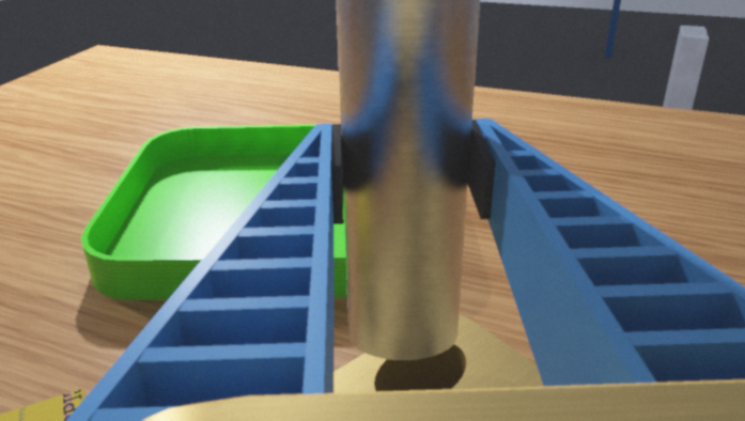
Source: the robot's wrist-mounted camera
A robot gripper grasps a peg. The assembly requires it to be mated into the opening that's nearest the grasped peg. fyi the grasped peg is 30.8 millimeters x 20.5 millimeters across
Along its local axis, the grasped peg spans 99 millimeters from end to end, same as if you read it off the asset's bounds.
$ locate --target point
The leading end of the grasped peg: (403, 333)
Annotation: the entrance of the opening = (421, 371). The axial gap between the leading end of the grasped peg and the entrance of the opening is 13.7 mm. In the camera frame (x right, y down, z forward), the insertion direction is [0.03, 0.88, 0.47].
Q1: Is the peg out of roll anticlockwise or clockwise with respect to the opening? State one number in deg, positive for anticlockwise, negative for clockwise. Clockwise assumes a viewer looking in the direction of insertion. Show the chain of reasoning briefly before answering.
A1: Across its tip, its midline runs from (349, 335) to (456, 331)
Matched to the opening, that would run from (361, 358) to (441, 310)
So it's rolled about 37° clockwise
So: -37

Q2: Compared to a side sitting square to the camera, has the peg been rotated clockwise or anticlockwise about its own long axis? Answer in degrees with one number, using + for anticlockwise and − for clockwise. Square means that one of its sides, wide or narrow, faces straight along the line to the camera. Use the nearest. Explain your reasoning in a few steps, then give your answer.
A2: Across its tip, its midline runs from (349, 335) to (456, 331)
Square to the camera, that would run from (349, 331) to (457, 335)
So it's rolled about 6° anticlockwise
So: 6

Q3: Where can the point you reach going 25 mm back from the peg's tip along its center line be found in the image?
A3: (404, 261)

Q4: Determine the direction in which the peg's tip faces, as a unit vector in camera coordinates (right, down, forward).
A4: [0.03, 0.88, 0.47]

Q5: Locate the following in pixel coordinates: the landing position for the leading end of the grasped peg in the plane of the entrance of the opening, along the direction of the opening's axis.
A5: (402, 369)
